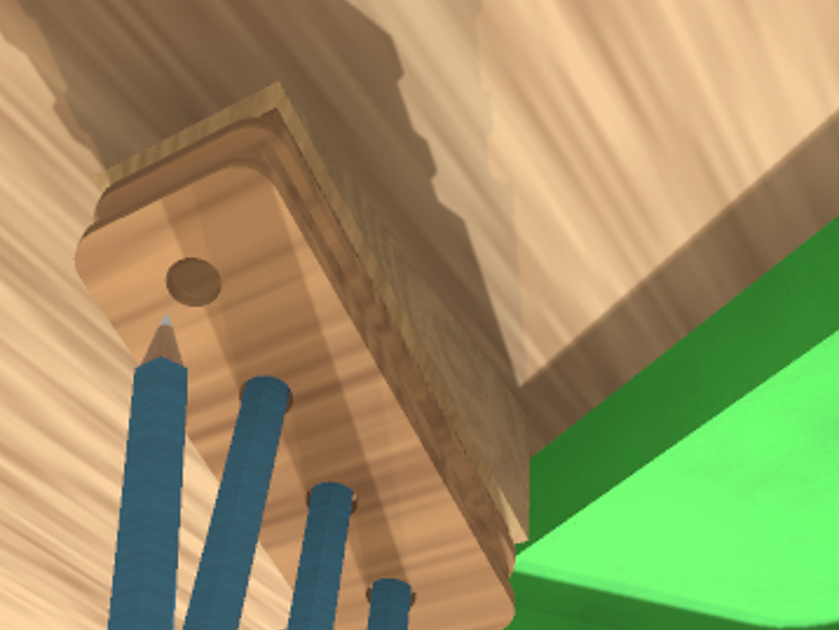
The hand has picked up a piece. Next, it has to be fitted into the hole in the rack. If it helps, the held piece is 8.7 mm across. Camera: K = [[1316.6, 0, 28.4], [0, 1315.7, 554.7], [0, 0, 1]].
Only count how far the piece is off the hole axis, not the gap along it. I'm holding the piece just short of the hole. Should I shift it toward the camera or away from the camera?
I should shift it away from the camera.
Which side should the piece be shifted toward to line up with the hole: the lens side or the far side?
the far side
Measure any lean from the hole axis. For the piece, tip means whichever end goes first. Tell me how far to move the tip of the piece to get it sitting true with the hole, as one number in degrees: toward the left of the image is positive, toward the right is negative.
-9°
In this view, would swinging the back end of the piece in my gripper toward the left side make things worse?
No
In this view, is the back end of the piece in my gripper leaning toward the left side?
No
